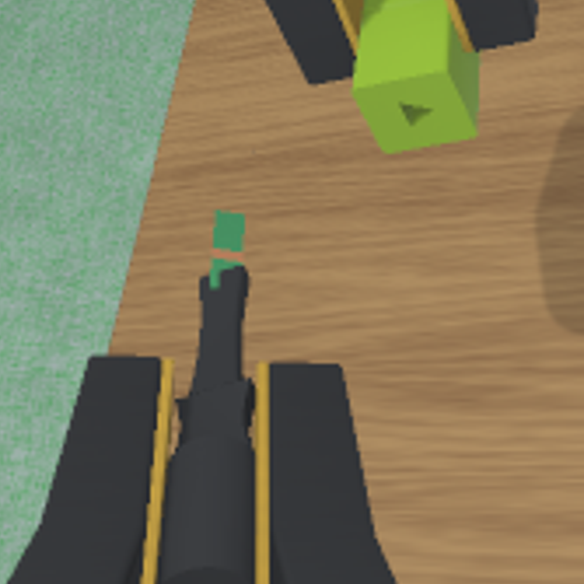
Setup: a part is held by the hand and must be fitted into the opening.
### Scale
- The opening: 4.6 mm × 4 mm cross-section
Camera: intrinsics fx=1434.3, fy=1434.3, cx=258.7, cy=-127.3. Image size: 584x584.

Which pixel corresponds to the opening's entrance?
[414, 113]

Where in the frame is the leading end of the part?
[228, 219]

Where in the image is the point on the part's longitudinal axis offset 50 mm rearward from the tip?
[209, 515]

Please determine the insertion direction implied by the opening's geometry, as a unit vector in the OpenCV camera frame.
[0.15, -0.60, 0.79]

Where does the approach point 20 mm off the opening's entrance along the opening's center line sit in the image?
[403, 237]

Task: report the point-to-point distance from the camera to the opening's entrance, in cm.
18.7 cm

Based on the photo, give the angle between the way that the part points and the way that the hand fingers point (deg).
1.0°

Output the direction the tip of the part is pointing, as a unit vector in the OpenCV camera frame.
[0.02, -0.35, 0.94]

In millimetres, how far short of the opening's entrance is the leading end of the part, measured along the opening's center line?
9.8 mm

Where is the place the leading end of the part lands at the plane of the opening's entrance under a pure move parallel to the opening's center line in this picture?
[240, 161]

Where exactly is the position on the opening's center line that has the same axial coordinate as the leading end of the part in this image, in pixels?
[409, 171]

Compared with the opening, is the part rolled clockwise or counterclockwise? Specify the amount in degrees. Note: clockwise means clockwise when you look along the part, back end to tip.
Hard to tell from this view: somewhere between 22.0° clockwise and 17.0° counterclockwise. A closer look or another angle would help.

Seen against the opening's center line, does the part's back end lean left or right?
right

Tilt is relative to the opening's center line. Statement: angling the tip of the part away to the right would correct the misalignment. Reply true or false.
true

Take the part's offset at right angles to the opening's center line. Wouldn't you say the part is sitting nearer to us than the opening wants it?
No

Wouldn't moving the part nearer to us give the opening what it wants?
Yes

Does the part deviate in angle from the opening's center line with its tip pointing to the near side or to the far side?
far side
